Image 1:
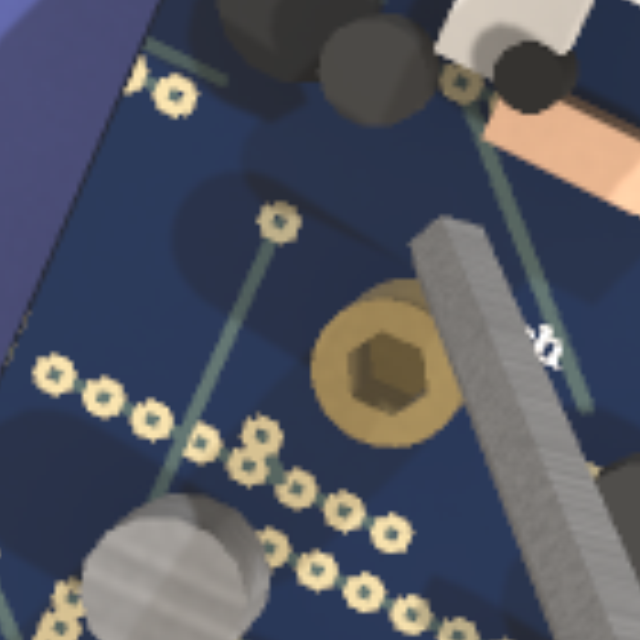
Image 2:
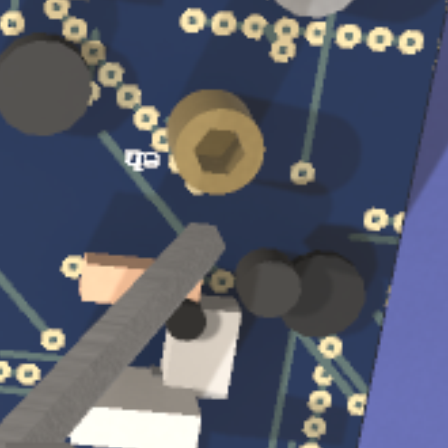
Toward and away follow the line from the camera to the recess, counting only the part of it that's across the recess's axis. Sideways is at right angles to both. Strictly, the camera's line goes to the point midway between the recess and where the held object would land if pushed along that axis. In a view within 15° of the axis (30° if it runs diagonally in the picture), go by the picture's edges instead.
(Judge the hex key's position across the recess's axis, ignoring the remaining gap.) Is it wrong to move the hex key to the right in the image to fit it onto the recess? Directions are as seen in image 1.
Yes
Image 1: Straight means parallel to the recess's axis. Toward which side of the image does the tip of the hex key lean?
Left
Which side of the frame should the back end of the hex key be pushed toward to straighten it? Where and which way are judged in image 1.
Left
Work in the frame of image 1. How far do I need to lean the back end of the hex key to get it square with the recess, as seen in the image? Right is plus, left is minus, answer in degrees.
-18°
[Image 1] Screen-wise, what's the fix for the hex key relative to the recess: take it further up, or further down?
Take it further down on the screen.
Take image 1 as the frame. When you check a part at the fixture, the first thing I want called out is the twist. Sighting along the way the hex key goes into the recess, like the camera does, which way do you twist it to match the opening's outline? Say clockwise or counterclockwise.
clockwise
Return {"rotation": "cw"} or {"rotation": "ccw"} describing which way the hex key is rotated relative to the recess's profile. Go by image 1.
{"rotation": "ccw"}
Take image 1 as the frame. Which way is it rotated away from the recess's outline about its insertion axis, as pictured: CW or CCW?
CCW
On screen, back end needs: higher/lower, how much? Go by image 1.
Higher, 11°
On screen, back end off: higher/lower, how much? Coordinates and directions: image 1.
Lower, 11°
